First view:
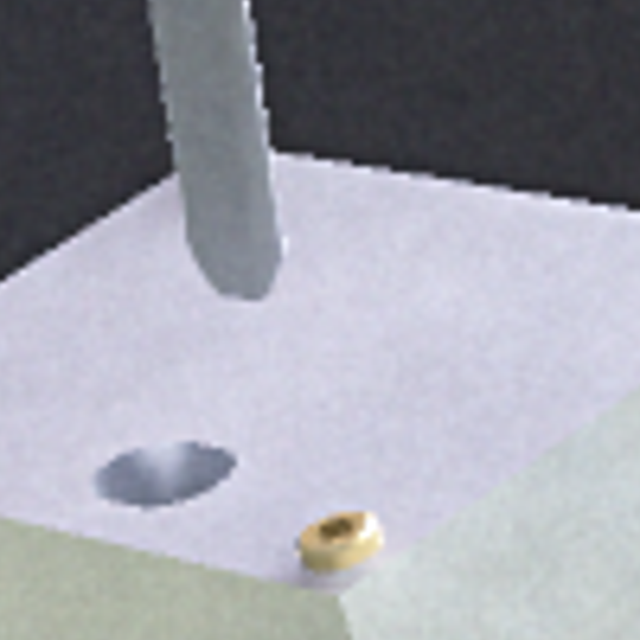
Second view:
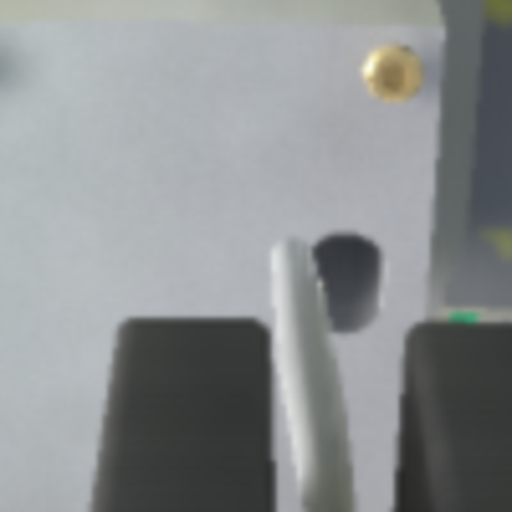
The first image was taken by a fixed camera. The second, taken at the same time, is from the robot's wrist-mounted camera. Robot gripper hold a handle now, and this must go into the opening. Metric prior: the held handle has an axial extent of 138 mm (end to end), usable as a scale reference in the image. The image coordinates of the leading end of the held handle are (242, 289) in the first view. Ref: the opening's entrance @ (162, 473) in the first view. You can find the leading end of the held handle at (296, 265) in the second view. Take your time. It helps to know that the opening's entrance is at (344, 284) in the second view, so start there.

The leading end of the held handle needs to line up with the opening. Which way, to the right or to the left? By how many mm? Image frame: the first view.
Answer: 10.9 mm left
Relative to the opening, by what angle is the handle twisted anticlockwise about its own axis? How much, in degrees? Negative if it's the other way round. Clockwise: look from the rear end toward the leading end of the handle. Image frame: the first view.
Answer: 20
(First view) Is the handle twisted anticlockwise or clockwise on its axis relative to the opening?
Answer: anticlockwise
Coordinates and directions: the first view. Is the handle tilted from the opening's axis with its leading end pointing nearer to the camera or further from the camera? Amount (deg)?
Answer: 13° further
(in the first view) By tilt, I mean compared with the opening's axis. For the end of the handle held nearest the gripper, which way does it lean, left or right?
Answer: right
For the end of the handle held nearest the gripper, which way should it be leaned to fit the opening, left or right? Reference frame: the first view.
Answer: left
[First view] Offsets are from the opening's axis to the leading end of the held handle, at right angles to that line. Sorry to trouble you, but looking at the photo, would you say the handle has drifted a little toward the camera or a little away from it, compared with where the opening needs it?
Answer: toward
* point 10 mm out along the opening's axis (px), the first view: (127, 368)
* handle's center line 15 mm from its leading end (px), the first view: (219, 137)
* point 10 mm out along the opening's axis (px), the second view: (346, 323)
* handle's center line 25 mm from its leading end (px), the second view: (304, 321)
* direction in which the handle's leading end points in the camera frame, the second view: [0.00, -0.36, 0.93]
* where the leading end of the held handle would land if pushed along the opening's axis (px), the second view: (295, 205)
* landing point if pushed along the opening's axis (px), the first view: (296, 456)
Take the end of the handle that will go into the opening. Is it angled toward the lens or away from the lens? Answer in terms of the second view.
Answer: Away from the lens
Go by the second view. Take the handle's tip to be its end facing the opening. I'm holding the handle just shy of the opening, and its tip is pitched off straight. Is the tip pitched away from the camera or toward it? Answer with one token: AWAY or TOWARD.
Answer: AWAY
